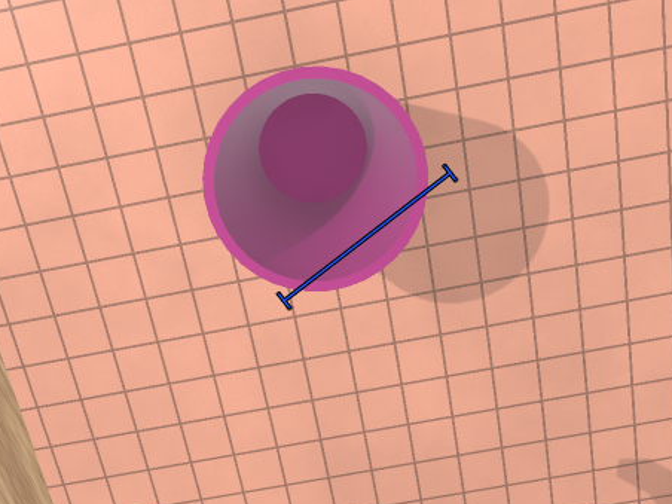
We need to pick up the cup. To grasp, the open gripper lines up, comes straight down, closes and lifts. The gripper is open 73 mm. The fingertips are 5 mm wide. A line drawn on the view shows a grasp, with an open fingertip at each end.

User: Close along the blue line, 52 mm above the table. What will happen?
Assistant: It slips out as the fingers close.
